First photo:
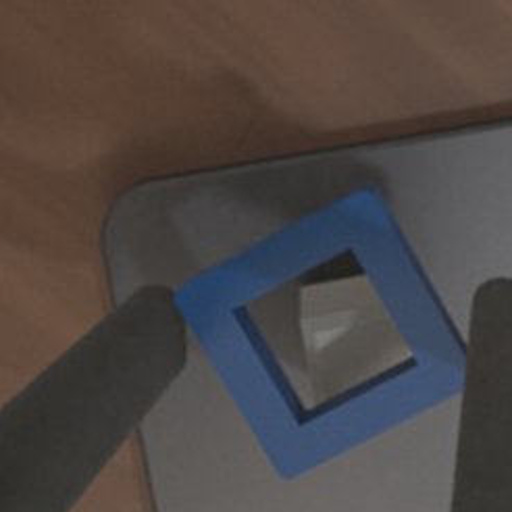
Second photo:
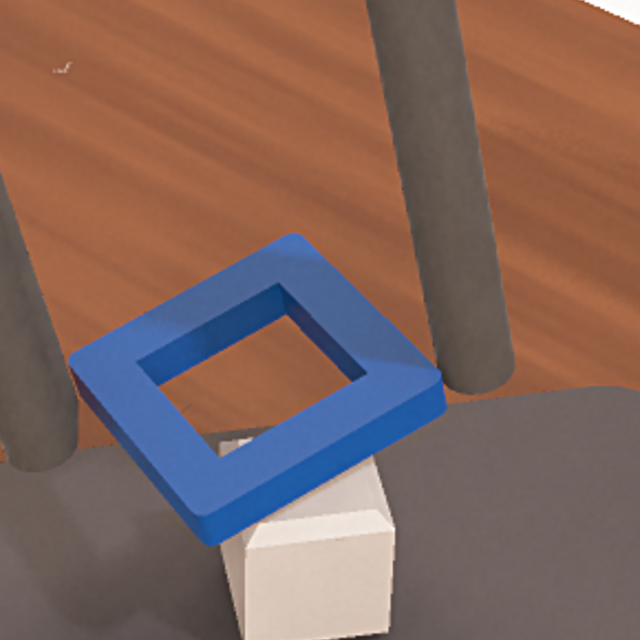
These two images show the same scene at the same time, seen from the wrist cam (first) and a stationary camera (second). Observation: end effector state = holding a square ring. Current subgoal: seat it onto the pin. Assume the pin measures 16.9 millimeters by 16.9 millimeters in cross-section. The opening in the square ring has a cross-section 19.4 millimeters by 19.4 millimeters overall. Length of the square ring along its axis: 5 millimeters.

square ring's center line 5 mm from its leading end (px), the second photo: (250, 369)
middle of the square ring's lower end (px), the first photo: (331, 324)
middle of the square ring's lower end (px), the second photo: (258, 399)
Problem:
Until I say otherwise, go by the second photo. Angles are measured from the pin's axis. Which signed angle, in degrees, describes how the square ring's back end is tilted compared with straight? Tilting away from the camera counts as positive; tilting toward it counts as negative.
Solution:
-2°
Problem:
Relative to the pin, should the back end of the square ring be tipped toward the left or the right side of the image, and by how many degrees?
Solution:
Toward the right side, 11 degrees
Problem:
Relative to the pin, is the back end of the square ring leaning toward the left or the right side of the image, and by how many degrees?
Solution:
Toward the left side, 11 degrees
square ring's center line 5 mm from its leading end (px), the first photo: (325, 337)
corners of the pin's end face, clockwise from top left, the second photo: (237, 440), (351, 426), (376, 509), (259, 523)
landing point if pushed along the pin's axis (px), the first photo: (330, 316)
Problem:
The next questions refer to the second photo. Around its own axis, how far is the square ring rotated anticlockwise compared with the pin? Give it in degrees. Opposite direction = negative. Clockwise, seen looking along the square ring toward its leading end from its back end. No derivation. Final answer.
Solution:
20
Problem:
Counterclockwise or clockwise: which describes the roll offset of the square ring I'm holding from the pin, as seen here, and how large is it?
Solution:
Counterclockwise, 20°.
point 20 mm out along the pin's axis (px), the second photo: (310, 344)
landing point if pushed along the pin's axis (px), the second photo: (258, 424)
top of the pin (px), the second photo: (306, 474)
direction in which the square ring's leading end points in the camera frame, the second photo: [0.22, 0.69, 0.68]
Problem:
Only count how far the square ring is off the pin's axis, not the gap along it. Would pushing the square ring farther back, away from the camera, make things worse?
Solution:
Yes
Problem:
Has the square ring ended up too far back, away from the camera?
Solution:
Yes
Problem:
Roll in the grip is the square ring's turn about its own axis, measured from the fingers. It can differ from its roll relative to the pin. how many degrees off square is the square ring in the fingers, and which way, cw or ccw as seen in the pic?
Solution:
27° ccw
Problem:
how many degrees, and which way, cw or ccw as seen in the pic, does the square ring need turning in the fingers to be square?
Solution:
27° cw
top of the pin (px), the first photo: (365, 365)
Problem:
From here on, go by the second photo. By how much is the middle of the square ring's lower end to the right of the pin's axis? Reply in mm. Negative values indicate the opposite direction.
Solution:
-6
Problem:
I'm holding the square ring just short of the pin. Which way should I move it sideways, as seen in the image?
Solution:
Right.
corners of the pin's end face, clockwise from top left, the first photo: (314, 332), (402, 315), (415, 398), (328, 416)
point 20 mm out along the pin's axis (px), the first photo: (374, 419)
